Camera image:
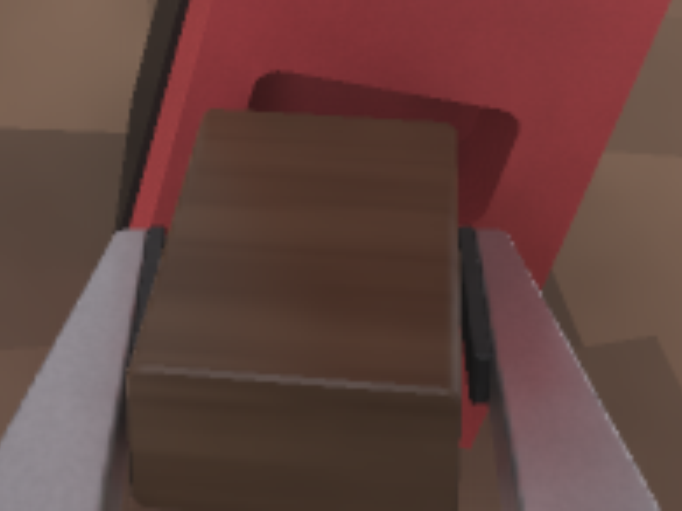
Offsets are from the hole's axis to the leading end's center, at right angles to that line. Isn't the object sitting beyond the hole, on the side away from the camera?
No

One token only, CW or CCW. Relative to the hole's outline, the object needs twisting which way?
CW

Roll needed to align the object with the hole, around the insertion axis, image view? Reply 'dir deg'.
cw 14

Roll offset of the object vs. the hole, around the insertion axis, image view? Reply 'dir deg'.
ccw 14

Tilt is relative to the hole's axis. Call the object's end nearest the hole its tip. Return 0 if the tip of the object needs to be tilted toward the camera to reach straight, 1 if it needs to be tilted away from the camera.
0

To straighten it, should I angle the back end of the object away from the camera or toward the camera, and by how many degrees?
Away from the camera, 10 degrees

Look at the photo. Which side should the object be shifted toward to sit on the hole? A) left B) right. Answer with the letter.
B

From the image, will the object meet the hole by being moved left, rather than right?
No

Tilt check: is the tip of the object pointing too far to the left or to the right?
right
